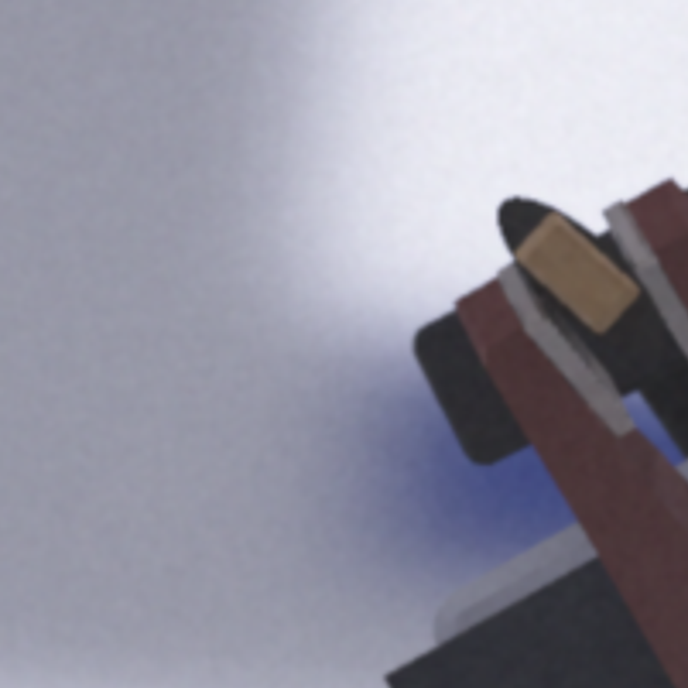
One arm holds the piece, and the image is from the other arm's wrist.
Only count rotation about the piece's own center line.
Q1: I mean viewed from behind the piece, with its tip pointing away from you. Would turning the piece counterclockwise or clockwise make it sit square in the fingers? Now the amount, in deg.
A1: counterclockwise, 17.8 degrees
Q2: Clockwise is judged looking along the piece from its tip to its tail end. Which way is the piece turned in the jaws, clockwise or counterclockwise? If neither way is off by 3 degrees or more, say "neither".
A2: counterclockwise
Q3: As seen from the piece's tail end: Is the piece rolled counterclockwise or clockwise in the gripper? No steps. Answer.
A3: clockwise
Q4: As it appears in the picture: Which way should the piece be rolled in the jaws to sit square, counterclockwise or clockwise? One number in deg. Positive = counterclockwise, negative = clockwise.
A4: -17.8
